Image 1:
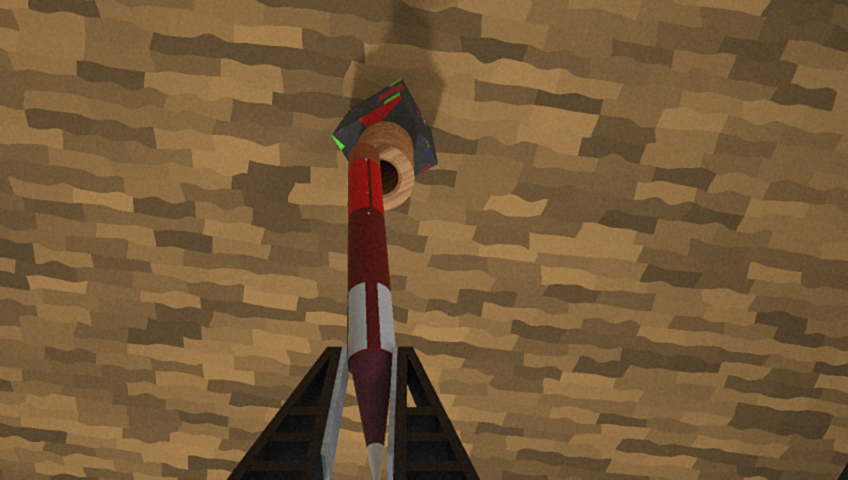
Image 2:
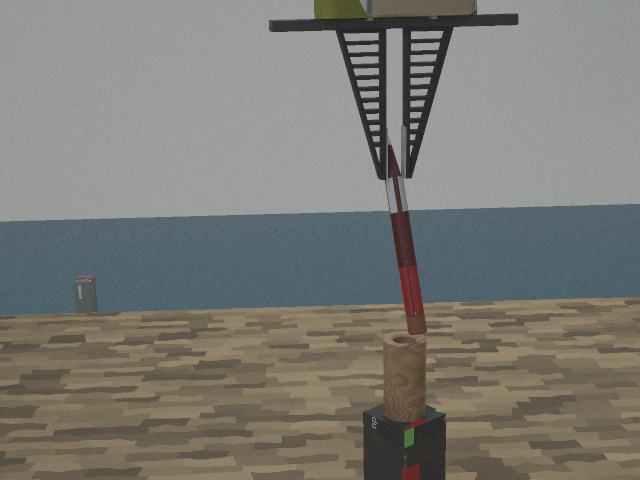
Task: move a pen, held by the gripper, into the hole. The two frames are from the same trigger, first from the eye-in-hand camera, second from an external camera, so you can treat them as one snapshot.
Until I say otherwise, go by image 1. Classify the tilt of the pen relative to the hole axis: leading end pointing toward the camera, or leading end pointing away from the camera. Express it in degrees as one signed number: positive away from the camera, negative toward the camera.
-14.0
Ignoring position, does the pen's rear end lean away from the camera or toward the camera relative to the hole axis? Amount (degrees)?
away, 14.0°
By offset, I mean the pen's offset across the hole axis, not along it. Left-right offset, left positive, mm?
7 mm
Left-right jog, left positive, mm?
-7 mm
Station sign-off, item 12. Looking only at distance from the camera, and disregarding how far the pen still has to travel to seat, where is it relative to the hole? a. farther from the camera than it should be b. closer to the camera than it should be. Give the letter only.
b
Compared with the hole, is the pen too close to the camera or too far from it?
Too close
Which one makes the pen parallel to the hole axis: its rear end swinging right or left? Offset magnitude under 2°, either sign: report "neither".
left
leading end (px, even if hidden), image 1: (363, 155)
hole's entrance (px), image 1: (380, 178)
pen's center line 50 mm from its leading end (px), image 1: (367, 247)
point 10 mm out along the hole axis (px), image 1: (378, 186)
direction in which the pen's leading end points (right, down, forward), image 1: [-0.09, -0.61, 0.79]
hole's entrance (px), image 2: (404, 338)
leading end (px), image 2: (418, 333)
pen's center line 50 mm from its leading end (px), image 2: (404, 245)
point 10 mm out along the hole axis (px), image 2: (404, 322)
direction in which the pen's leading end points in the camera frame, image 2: [0.15, 0.99, 0.00]
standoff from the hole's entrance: 6 mm
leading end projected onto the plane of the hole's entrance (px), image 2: (418, 344)
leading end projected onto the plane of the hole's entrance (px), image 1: (365, 151)
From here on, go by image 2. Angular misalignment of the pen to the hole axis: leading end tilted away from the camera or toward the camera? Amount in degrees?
toward, 13.9°
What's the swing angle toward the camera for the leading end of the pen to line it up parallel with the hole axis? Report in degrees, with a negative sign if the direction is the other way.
-13.9
